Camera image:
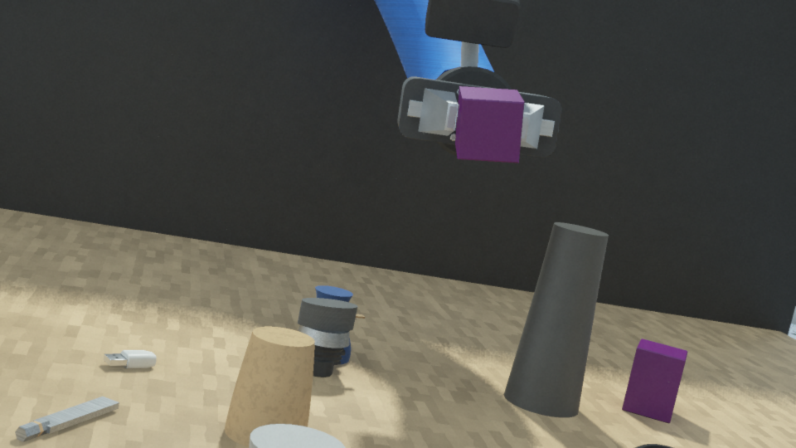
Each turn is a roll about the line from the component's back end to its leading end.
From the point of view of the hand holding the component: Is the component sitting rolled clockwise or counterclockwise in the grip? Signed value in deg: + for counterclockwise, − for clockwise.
-5
